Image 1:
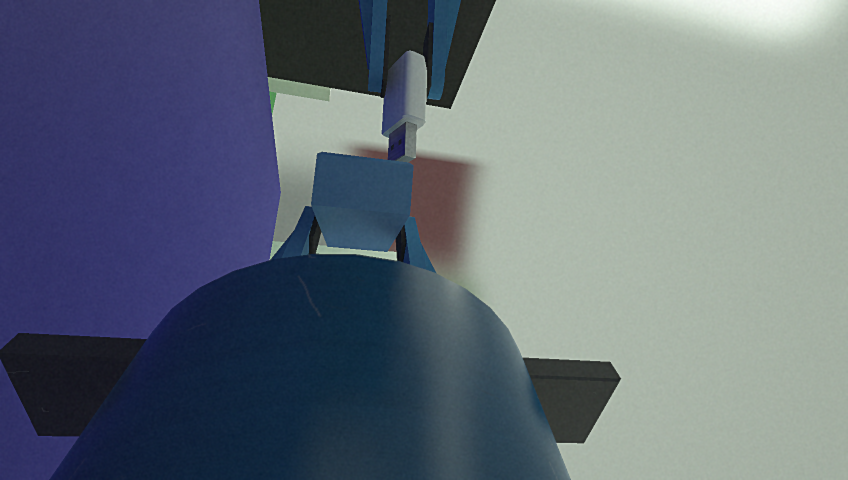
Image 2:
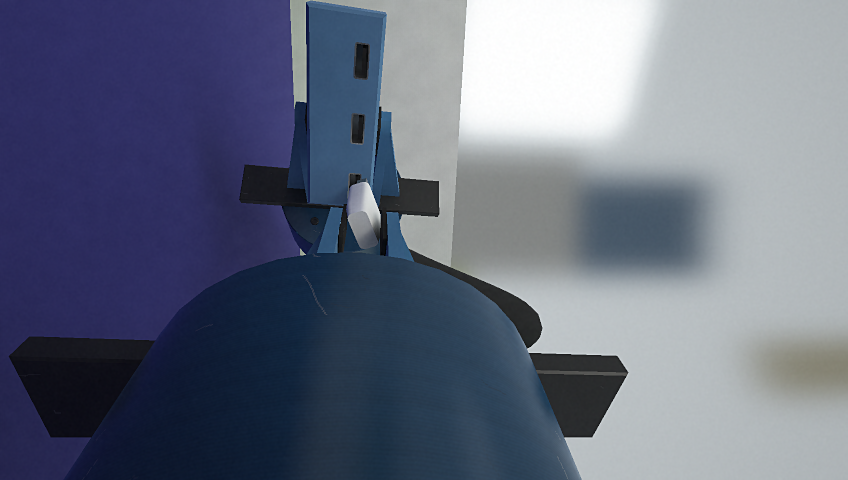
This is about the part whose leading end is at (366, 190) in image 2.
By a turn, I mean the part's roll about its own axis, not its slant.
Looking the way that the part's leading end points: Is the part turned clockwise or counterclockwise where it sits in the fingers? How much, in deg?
counterclockwise, 23.5°
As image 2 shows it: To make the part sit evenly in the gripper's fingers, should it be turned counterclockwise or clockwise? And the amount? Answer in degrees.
clockwise, 23.5°
